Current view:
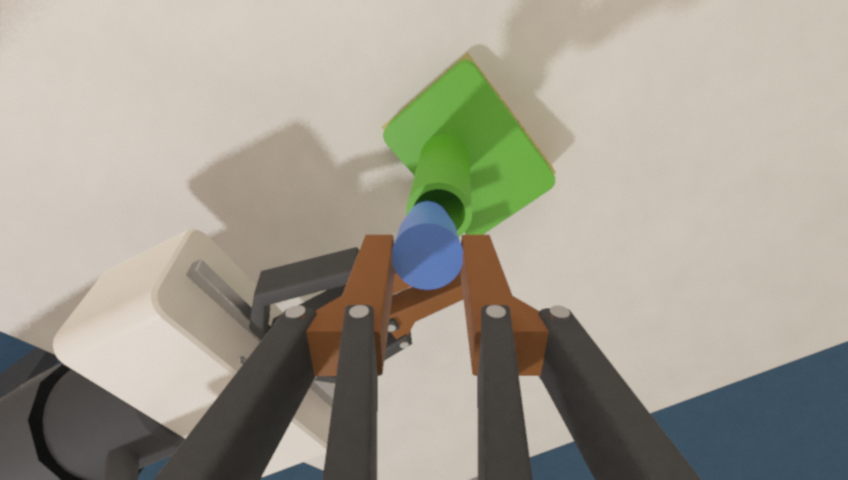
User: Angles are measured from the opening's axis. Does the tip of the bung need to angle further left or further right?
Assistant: Further right

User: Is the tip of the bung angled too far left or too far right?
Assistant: Too far left

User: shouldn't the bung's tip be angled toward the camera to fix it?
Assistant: yes

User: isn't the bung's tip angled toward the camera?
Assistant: no

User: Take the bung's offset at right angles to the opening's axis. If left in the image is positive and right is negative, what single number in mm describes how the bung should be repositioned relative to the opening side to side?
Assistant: -4.1 mm
